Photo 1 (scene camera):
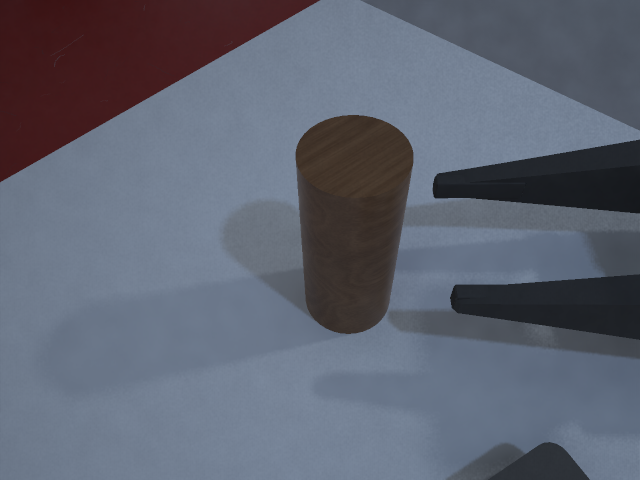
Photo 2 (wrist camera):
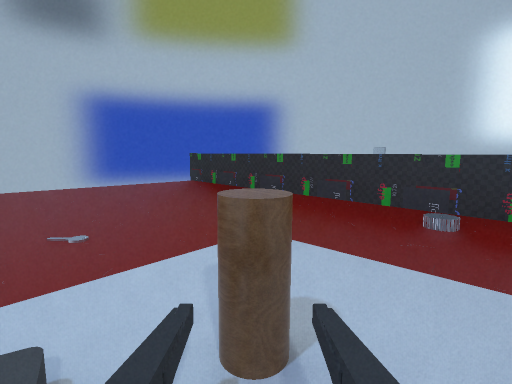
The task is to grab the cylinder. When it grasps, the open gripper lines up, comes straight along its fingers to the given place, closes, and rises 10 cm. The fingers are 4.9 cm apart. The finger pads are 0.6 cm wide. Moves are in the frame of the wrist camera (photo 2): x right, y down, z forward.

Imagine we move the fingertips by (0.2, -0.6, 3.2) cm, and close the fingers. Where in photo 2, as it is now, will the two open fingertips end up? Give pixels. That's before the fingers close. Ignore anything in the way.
(211, 276) and (304, 276)

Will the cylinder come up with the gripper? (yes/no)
yes

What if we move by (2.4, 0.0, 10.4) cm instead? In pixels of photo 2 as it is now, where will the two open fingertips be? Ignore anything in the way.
(254, 256) and (317, 256)

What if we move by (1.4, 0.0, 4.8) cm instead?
(236, 278) and (320, 278)

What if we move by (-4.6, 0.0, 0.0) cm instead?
(81, 312) and (200, 313)

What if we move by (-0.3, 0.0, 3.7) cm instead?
(202, 284) and (292, 284)

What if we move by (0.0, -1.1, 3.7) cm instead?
(208, 264) and (298, 264)
